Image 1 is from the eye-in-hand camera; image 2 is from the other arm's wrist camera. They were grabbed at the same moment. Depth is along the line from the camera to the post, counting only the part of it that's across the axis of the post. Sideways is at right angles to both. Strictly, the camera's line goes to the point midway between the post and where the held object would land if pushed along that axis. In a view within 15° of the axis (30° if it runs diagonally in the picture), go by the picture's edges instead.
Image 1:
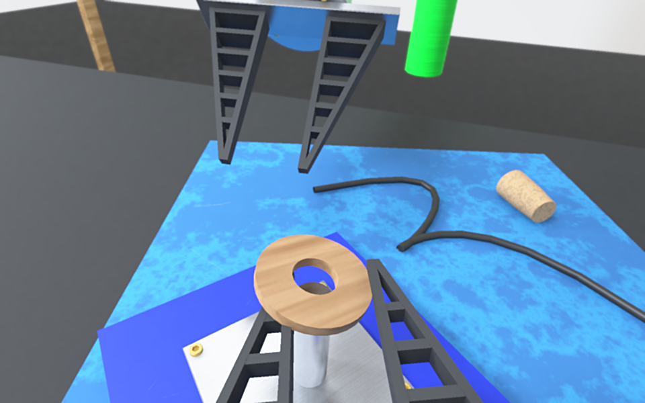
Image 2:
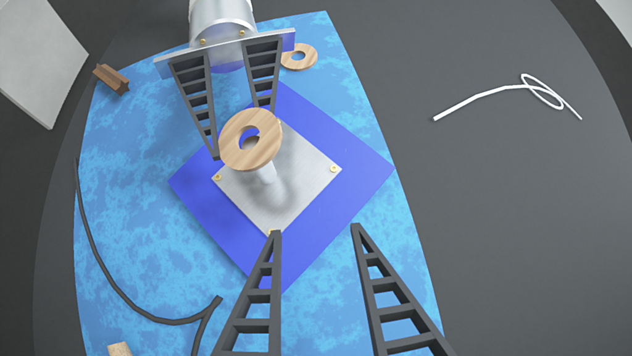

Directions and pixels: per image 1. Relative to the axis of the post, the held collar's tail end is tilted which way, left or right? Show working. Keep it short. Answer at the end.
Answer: Bottom at (312, 283)
10 mm back along its center line: (318, 266)
If it were straight, that would be at (313, 265)
The difference has a component of 5.2 px right
At about 2.67 px/mm, that's 5.2 / 2.67 = 1.9 mm
Its tail end leans asin(1.9 / 10) = 11° that way, so its bottom points left
Answer: Right
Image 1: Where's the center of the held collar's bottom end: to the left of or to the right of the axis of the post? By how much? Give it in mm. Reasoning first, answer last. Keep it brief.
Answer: Bottom at (312, 283), post at (312, 298)
Gap along the axis ≈ 8.5 mm
Pushed straight on, it lands at (312, 297)
Its miss has a component of 0.5 px left
Scale that way ≈ 2.47 px/mm
Offset = 0.5 / 2.47 = 0.2 mm
Answer: 0.2 mm left
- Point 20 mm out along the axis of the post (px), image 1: (314, 263)
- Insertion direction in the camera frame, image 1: [-0.05, 0.80, 0.59]
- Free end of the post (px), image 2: (252, 145)
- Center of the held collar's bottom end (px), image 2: (250, 140)
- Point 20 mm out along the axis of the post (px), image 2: (245, 131)
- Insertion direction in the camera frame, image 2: [0.03, 0.35, 0.94]
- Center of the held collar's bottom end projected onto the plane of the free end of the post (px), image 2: (253, 146)
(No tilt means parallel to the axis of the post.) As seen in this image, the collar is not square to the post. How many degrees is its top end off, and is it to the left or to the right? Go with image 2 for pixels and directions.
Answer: 11 degrees, to the left
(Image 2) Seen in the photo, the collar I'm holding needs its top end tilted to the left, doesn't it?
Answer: No
